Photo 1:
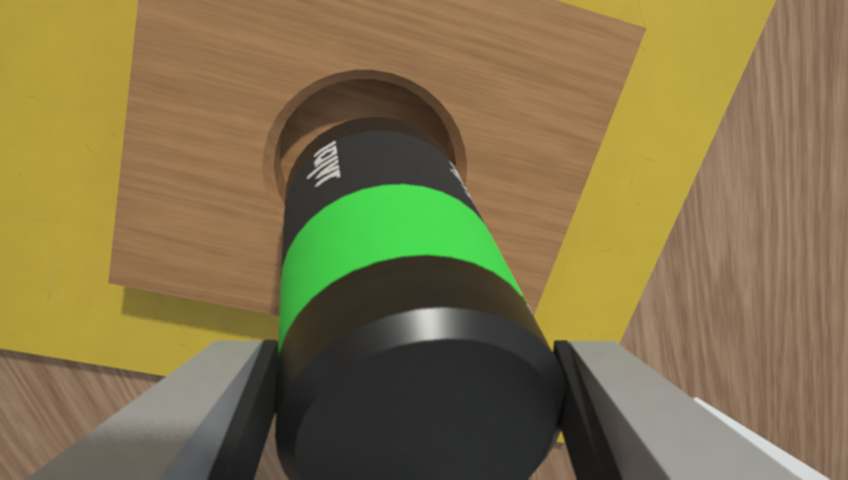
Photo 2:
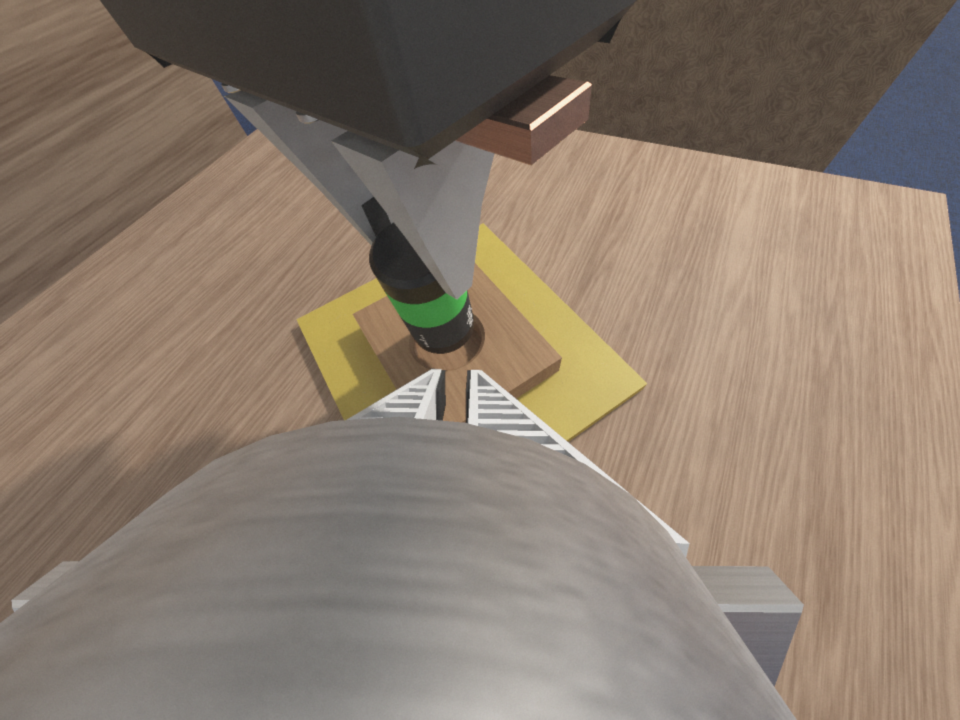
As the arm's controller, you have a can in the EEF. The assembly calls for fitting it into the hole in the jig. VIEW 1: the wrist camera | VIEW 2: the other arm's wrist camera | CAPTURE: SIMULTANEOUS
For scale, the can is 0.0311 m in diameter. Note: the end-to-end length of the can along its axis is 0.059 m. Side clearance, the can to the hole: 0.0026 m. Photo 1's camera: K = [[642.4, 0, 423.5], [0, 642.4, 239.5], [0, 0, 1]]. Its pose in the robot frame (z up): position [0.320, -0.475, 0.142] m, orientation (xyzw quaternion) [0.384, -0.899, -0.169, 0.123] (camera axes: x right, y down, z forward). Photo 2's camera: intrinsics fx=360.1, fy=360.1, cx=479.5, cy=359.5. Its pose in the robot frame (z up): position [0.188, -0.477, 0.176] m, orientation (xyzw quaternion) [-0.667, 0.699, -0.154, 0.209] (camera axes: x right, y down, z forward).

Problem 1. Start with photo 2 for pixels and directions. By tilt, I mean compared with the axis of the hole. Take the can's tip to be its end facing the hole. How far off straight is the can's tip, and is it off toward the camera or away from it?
7°, away from the camera
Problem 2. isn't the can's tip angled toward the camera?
no
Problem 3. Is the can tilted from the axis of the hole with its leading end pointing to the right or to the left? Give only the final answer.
Right
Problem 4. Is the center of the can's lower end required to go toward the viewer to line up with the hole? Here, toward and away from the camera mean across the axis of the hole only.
No
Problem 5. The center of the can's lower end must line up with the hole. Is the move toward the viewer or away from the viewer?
Away
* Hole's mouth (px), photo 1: [366, 173]
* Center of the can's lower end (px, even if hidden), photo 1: [372, 195]
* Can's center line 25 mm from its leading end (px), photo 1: [389, 268]
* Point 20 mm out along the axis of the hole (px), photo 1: [367, 209]
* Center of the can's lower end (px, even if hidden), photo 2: [443, 326]
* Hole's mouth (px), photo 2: [446, 337]
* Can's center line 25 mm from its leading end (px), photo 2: [432, 299]
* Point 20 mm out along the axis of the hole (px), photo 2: [439, 314]
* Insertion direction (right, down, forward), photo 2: [0.09, 0.49, 0.87]
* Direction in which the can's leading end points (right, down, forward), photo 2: [0.10, 0.38, 0.92]
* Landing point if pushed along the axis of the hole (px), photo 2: [447, 339]
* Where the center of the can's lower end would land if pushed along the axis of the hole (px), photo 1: [371, 176]
